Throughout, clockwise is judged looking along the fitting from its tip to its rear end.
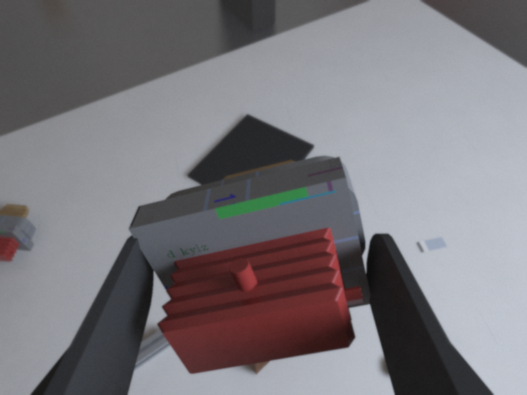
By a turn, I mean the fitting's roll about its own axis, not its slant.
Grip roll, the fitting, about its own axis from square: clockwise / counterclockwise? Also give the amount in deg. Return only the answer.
16° clockwise

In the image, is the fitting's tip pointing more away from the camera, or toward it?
away

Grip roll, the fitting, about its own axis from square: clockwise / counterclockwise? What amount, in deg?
16° clockwise
